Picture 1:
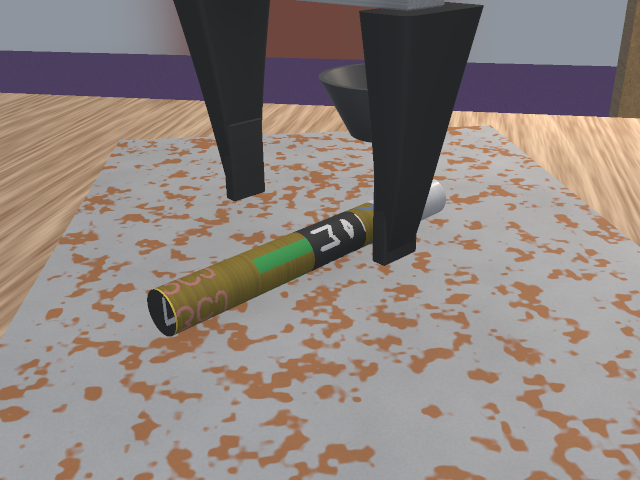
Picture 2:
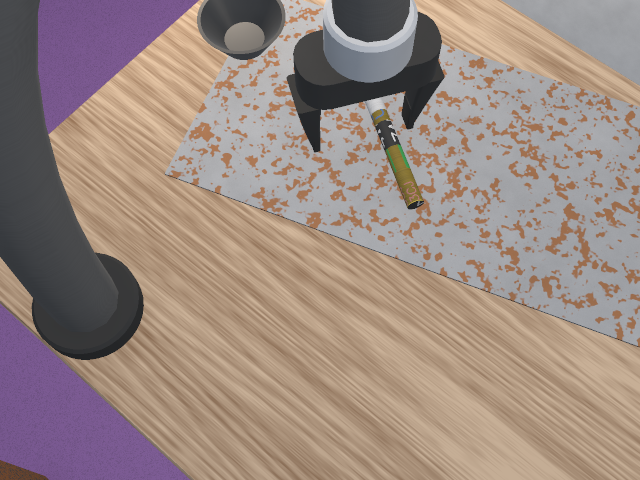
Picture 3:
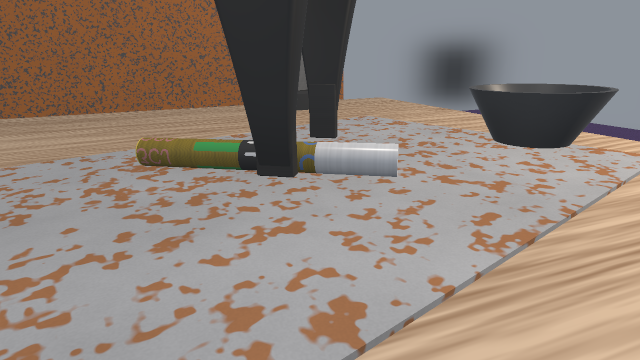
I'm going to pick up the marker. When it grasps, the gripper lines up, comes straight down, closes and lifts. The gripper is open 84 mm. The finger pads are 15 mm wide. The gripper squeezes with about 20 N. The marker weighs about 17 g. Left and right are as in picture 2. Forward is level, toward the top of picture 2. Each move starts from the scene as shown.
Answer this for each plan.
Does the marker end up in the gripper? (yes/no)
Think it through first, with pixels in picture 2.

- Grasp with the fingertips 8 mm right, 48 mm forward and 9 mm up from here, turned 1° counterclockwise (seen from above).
Open fingertips: (327, 95) and (410, 73)
Their height above the table: 14 mm
Way in: clear.
The fingers overlap it by 2 mm from their tips.
They meet a corner or a slope.
That's too steep for friction to hold.
Answer: no

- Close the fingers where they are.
Open fingertips: (318, 143) and (403, 122)
Their height above the table: 5 mm
Way in: clear.
The fingers overlap it by 11 mm from their tips.
Width at the pads: 19 mm
Once gripped, the pads press on it head-on.
Weight: about 17 g
Center of mass: (389, 140), 17 mm horizontally from the middle of where it's gripped
The pads can hold that.
Answer: yes

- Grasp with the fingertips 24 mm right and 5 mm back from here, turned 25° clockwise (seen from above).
Open fingertips: (342, 130) and (431, 143)
Their height above the table: 5 mm
Way in: clear.
The fingers overlap it by 11 mm from their tips.
Width at the pads: 25 mm
Once gripped, the pads press on it head-on.
Weight: about 17 g
Center of mass: (389, 140), 5 mm horizontally from the middle of where it's gripped
The pads can hold that.
Answer: yes
